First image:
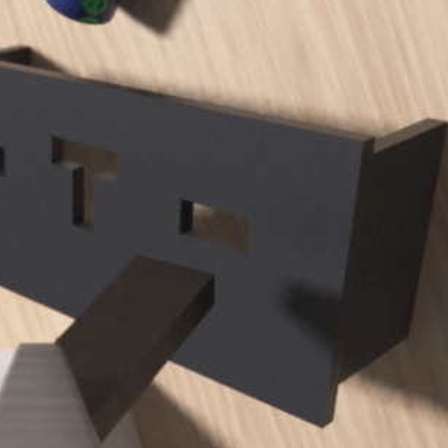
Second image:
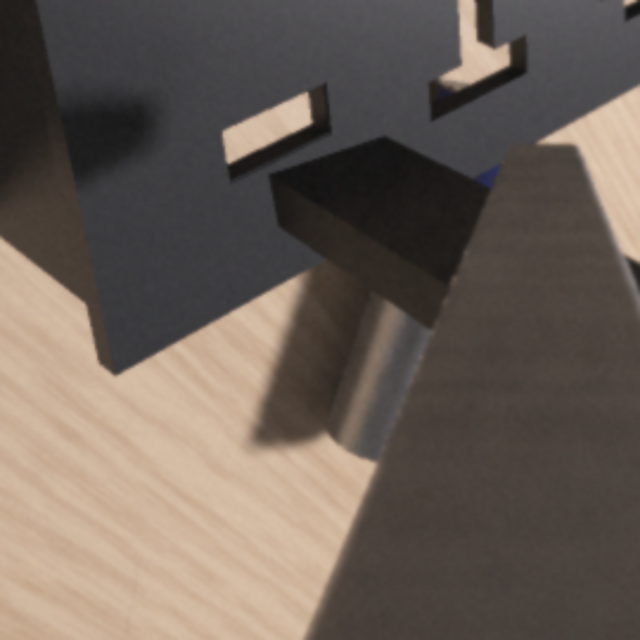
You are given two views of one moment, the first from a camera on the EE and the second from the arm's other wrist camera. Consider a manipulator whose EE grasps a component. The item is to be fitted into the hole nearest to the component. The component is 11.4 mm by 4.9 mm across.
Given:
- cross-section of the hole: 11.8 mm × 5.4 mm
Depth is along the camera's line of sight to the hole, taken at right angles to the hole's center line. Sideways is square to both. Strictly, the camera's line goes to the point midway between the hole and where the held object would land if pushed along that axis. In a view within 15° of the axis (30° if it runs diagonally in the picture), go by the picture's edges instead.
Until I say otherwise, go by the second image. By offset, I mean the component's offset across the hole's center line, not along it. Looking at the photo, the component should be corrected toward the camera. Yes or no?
No
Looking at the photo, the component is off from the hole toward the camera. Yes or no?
Yes
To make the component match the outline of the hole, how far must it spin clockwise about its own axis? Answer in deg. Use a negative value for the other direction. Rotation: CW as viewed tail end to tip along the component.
-2
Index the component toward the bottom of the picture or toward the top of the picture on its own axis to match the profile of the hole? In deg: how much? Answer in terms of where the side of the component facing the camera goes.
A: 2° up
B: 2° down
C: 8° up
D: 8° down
B
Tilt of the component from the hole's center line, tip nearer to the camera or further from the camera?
Further
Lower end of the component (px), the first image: (176, 277)
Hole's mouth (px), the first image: (213, 227)
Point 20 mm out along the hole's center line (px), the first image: (120, 267)
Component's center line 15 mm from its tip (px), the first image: (120, 341)
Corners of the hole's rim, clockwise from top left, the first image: (182, 200), (249, 219), (245, 255), (180, 234)
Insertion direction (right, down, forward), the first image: [0.73, -0.33, 0.60]
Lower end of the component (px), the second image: (330, 179)
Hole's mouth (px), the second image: (278, 133)
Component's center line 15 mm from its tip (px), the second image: (413, 227)
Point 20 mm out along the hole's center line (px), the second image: (419, 212)
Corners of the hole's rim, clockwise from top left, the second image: (224, 132), (324, 85), (329, 133), (231, 181)
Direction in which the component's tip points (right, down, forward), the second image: [-0.54, -0.22, 0.81]
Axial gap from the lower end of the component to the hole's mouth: 13.2 mm
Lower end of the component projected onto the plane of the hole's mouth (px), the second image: (240, 127)
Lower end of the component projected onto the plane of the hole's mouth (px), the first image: (235, 250)
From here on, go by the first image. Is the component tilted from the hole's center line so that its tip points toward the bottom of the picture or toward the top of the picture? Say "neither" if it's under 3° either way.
Up
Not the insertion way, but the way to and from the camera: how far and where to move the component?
2.0 mm farther from the camera
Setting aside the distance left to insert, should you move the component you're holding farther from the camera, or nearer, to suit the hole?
Farther
